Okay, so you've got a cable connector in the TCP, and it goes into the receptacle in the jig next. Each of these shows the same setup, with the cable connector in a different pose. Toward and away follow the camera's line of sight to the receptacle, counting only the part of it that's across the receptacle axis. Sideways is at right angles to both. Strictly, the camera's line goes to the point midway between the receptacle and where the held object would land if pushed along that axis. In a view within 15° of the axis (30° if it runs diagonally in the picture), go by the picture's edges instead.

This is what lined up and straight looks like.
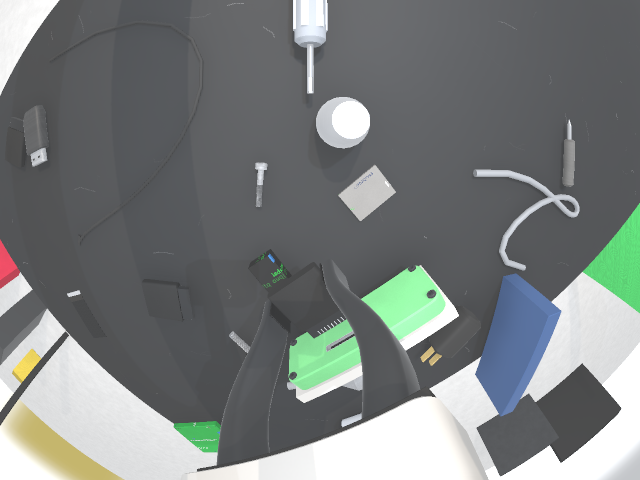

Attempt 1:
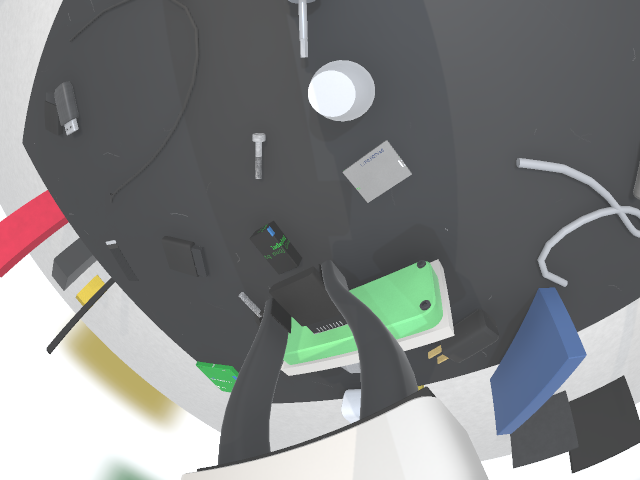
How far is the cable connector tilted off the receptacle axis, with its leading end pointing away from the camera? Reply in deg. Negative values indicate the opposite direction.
0
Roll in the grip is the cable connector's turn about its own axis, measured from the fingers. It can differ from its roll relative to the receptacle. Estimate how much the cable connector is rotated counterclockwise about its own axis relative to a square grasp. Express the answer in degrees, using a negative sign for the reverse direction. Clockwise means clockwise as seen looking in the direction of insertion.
-20
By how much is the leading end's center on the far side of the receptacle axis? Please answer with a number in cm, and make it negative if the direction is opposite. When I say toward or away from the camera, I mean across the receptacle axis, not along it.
0.0
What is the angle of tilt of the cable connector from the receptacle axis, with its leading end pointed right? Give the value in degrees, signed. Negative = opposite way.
0
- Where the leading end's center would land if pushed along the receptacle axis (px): (332, 325)
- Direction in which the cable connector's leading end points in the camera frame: [0.59, 0.74, 0.33]
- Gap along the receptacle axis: 0.0 cm

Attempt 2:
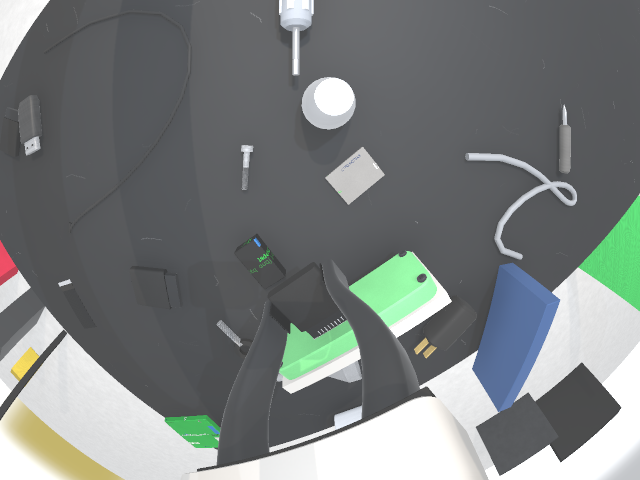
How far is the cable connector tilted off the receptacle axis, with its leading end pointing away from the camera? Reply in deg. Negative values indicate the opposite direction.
0
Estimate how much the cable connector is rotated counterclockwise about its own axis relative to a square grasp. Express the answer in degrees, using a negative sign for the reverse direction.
1
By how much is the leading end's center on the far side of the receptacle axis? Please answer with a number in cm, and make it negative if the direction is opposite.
0.0
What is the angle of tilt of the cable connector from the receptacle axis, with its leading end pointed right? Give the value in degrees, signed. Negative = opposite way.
0
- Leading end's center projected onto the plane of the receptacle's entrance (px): (332, 325)
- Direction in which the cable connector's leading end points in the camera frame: [0.59, 0.74, 0.33]
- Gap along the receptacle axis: 0.0 cm

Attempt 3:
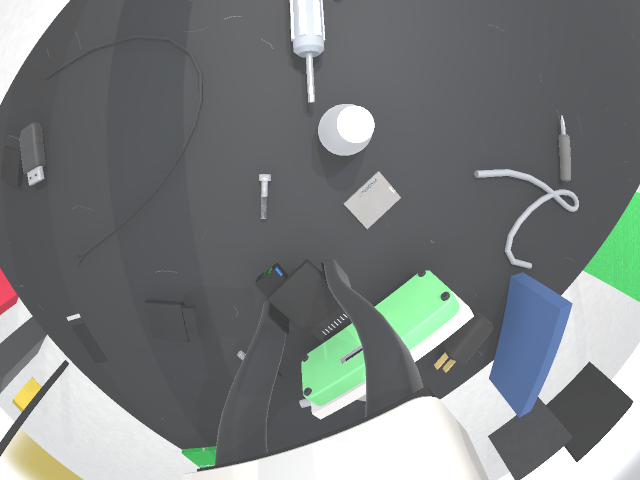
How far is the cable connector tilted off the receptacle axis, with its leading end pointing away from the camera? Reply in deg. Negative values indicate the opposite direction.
-8
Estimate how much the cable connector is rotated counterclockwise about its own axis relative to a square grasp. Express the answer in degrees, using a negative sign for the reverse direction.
-1
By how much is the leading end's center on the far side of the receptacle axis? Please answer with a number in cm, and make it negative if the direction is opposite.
0.5
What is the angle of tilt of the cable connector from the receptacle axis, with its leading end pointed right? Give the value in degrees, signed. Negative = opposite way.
4
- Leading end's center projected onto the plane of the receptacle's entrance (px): (357, 345)
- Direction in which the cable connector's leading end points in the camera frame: [0.71, 0.69, 0.15]
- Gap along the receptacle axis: 2.3 cm

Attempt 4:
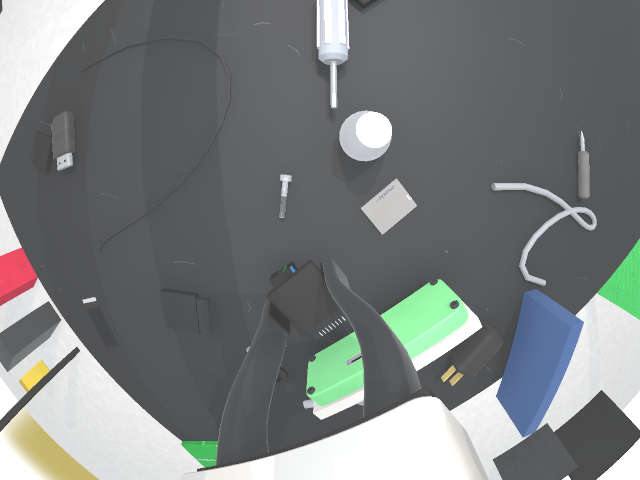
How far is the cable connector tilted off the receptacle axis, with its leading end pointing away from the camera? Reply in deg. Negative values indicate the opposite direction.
-1
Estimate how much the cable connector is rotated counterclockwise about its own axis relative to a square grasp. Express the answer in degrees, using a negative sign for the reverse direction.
0
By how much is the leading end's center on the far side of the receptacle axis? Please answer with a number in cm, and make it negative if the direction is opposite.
0.6
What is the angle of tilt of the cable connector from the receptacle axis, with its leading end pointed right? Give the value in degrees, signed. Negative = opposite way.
3
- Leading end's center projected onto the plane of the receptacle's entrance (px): (357, 353)
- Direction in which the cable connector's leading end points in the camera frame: [0.64, 0.74, 0.19]
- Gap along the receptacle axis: 2.7 cm

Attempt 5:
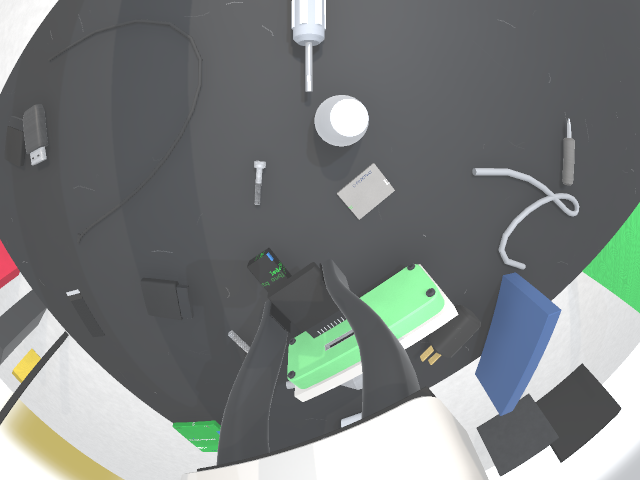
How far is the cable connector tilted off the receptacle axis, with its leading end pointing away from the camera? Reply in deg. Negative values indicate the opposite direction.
0
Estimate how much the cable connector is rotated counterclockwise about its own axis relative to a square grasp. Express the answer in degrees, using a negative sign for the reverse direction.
0
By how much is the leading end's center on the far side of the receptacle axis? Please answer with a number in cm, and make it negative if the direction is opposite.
0.0
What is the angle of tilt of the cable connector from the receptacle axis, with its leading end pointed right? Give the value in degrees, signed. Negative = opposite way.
0
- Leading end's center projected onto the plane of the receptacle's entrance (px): (343, 337)
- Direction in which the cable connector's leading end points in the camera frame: [0.59, 0.74, 0.32]
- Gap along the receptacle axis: 1.3 cm

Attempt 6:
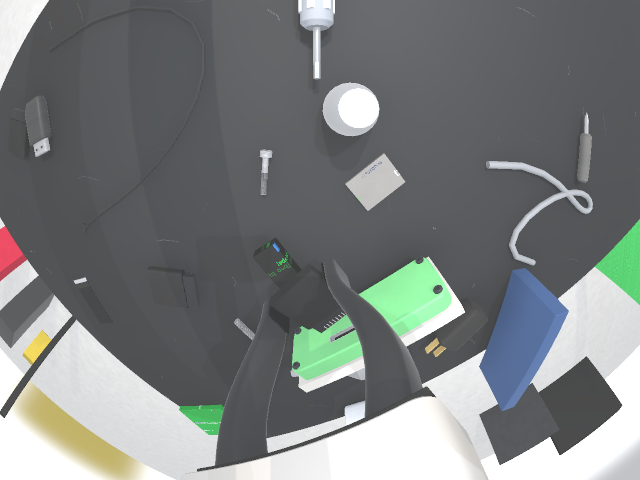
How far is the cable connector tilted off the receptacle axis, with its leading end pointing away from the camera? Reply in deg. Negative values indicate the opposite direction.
4
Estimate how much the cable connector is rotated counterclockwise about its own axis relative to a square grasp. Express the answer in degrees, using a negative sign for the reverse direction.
0
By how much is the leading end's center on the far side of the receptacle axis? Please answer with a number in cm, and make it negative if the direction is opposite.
0.3
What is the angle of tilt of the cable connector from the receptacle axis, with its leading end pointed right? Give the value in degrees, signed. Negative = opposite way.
10
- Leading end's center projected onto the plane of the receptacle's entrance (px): (346, 328)
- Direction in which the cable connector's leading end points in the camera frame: [0.68, 0.59, 0.44]
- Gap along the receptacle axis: 1.1 cm

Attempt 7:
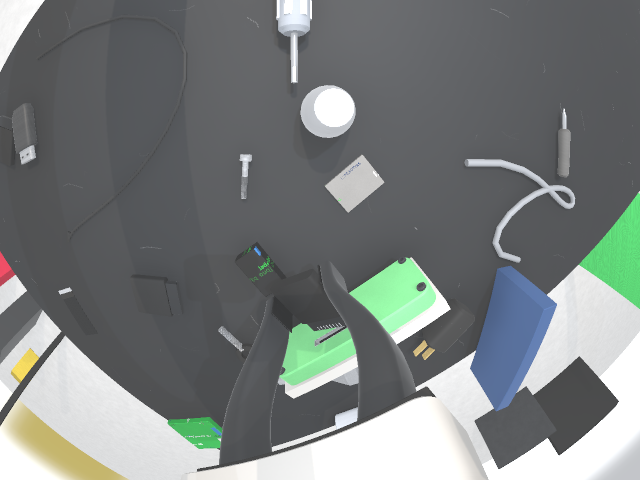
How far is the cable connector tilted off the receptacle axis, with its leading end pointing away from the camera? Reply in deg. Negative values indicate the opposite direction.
-1
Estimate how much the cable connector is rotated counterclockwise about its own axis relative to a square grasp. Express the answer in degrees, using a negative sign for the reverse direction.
-28
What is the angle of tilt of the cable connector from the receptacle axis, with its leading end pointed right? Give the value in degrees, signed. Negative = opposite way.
-1
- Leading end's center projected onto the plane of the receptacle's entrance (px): (337, 330)
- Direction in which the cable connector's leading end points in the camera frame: [0.59, 0.74, 0.33]
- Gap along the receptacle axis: 0.5 cm
